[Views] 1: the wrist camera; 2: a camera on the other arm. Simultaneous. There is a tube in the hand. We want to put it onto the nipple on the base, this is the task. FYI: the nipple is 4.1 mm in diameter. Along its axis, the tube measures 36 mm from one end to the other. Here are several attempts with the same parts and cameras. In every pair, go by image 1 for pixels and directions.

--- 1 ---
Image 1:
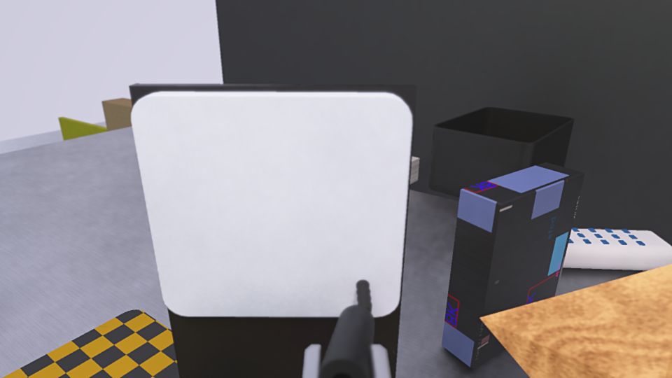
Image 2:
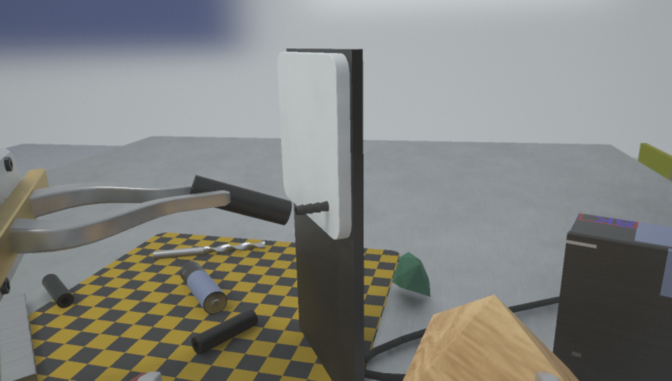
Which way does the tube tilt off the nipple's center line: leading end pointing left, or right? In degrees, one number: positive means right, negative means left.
5
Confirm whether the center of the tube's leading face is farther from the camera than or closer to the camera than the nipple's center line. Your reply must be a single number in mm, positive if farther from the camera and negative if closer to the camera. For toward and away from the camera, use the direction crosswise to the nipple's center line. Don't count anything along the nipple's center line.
1
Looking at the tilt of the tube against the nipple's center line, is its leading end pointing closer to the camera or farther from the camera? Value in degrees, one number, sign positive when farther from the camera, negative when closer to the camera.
22
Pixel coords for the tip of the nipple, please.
(365, 312)
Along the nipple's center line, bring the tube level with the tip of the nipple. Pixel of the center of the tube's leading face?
(356, 316)
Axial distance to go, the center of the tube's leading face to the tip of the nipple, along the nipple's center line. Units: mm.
3 mm

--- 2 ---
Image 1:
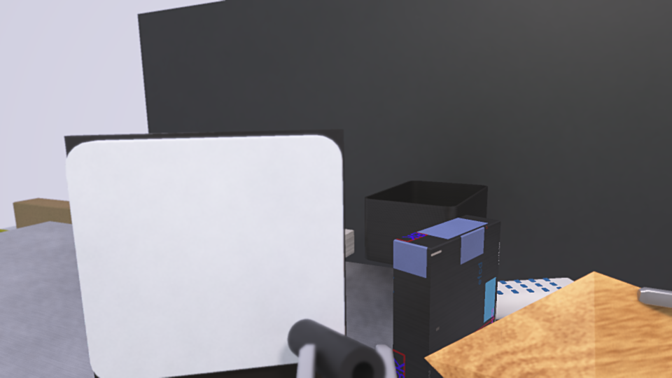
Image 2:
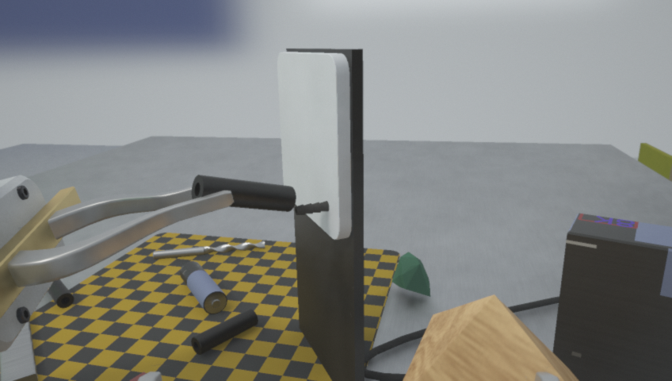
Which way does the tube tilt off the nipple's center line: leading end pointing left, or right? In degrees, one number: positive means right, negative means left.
-15
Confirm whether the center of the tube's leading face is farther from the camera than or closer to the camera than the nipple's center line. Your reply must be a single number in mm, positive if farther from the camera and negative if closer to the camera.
-5
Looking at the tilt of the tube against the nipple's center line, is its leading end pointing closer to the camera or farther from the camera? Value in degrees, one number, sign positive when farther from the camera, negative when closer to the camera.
15
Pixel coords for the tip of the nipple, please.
(311, 348)
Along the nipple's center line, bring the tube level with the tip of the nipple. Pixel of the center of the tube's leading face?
(304, 334)
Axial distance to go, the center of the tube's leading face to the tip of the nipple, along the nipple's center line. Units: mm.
2 mm

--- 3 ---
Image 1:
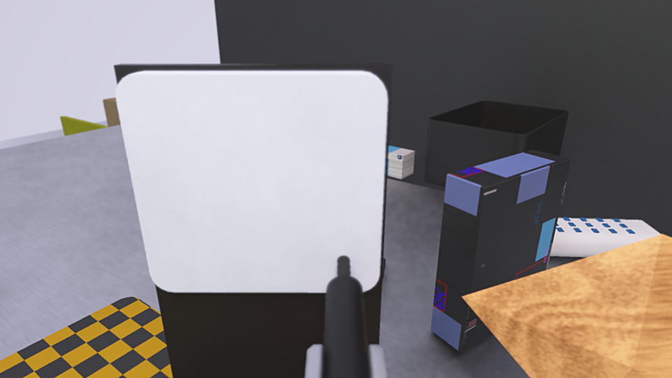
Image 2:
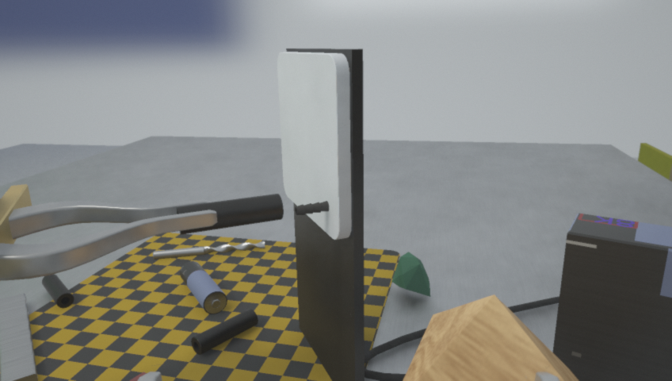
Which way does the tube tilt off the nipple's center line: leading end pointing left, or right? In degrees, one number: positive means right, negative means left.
0
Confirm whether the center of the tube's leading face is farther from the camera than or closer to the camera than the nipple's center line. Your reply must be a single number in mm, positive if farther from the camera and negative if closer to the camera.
-3
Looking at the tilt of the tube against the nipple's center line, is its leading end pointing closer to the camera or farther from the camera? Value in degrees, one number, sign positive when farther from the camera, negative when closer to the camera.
0
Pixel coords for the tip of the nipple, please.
(344, 284)
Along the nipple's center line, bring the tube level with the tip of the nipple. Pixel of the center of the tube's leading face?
(344, 277)
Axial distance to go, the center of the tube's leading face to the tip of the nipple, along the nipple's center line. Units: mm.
6 mm

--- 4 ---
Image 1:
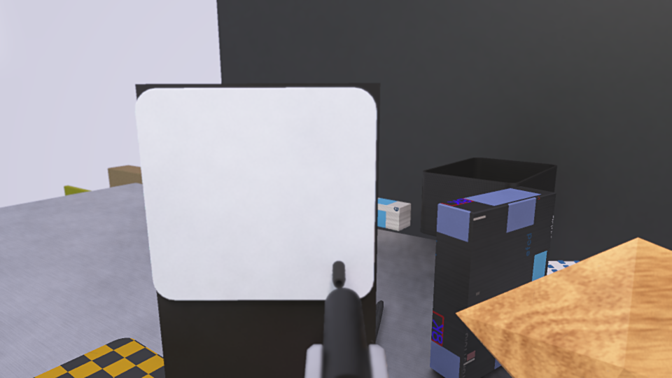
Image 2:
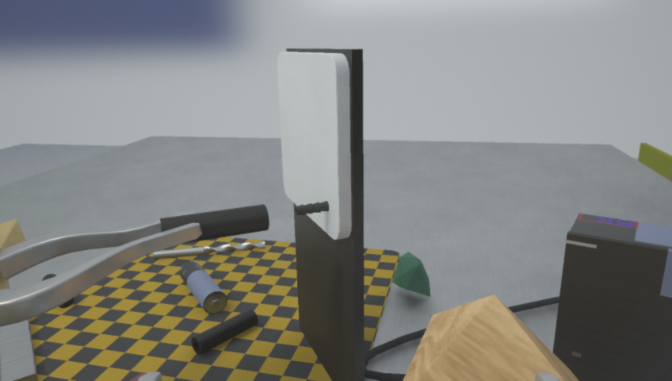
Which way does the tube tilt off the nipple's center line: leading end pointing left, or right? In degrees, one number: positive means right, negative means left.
0
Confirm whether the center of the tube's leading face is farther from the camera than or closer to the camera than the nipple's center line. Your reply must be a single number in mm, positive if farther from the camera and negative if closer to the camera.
0
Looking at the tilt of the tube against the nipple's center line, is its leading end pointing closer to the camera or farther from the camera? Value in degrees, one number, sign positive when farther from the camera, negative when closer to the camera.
0
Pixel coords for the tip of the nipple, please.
(339, 283)
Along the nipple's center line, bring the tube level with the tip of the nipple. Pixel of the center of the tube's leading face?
(342, 284)
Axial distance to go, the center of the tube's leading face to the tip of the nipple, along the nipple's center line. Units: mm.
12 mm

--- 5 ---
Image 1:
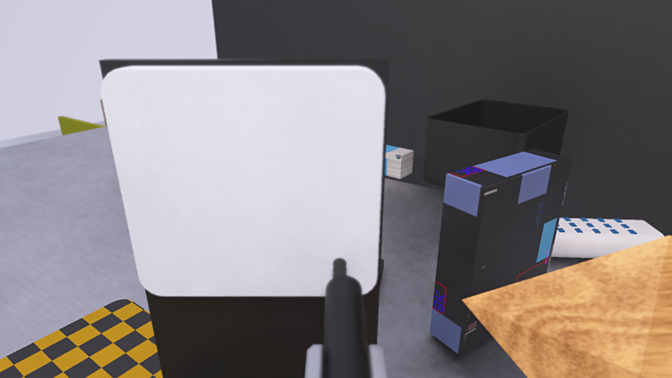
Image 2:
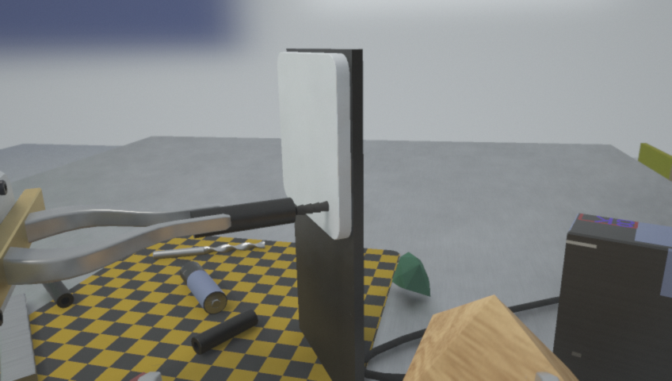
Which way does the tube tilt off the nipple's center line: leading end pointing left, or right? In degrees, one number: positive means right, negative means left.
0
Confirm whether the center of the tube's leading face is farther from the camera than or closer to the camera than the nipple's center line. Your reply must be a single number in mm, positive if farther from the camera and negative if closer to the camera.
-1
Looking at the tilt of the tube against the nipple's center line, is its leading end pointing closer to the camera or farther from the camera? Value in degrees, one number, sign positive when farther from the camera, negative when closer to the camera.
0
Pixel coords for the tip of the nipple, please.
(340, 288)
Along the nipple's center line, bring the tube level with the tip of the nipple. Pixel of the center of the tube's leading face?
(343, 286)
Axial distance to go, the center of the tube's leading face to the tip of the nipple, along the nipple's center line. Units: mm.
2 mm
